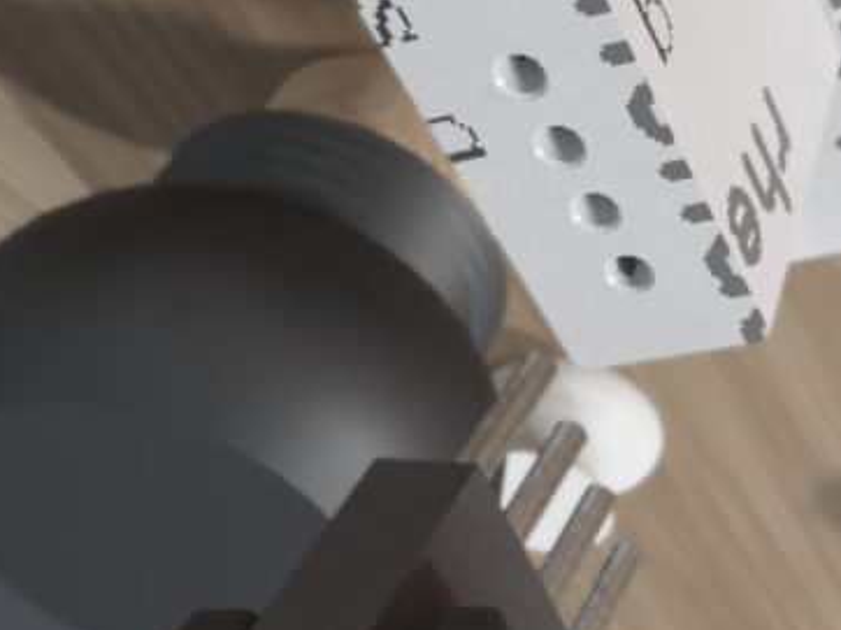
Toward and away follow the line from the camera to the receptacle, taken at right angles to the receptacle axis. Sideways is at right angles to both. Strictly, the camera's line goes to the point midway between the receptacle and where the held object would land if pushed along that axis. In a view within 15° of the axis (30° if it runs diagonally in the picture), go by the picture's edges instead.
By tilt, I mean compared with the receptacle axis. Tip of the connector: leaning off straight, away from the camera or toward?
Toward
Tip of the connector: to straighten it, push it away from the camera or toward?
Away
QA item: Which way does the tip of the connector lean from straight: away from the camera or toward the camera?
The tip leans 4° toward the camera.
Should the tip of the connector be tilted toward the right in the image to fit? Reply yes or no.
no
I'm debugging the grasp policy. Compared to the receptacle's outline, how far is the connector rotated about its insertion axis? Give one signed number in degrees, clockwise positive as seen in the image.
5°
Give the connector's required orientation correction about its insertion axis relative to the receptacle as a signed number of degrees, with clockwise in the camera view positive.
-5°
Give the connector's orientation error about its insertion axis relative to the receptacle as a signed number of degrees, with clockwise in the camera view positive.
5°
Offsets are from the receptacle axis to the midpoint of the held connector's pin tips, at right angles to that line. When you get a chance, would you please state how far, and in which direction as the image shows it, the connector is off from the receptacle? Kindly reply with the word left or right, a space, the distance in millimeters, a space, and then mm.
right 7 mm
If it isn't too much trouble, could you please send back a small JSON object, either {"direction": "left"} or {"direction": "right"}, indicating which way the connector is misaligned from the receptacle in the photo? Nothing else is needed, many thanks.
{"direction": "right"}
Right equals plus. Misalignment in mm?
7 mm
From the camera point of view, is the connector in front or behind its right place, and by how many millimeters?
Behind, 7 mm
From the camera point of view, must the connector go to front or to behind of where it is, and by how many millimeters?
To front, 7 mm
